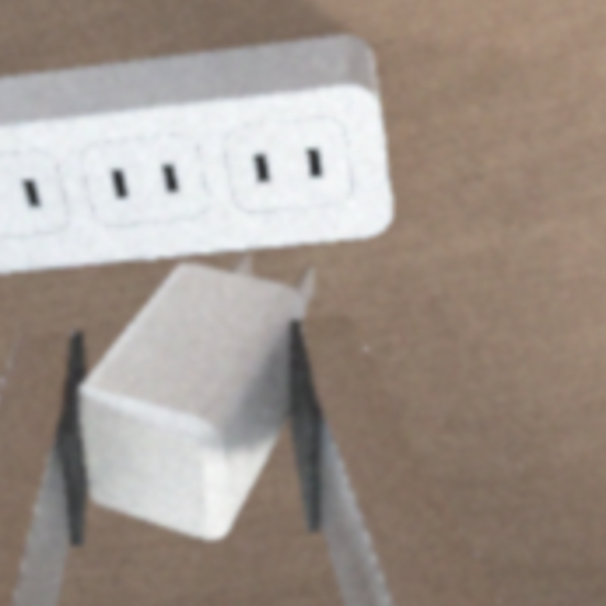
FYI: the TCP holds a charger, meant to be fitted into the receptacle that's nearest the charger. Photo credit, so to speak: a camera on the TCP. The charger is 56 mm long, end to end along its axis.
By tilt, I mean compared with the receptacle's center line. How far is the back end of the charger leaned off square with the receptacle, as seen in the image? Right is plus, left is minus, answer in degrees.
-19°
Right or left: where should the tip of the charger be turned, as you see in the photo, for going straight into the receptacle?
left
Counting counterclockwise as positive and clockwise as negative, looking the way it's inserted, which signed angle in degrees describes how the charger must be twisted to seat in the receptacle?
8°
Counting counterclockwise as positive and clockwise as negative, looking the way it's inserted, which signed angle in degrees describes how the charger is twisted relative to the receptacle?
-8°
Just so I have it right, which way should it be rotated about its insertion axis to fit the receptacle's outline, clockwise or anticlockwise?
Anticlockwise
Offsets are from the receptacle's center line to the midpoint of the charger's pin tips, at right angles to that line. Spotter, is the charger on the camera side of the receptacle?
Yes
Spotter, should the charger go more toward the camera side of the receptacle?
No
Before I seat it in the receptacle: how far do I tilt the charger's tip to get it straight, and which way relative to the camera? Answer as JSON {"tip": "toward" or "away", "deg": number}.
{"tip": "away", "deg": 4}
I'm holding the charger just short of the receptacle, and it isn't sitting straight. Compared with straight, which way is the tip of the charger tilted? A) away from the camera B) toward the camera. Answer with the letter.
B
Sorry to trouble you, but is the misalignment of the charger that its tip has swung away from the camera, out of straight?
No
